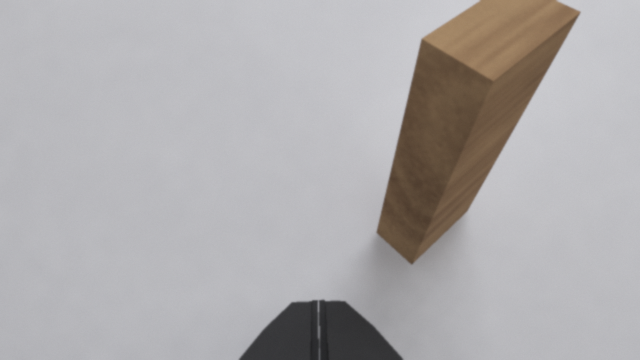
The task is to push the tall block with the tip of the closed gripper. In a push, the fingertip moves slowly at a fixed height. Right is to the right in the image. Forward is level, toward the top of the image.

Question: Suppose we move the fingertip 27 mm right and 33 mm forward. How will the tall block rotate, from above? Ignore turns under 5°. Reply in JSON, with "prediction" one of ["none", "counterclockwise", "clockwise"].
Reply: {"prediction": "clockwise"}
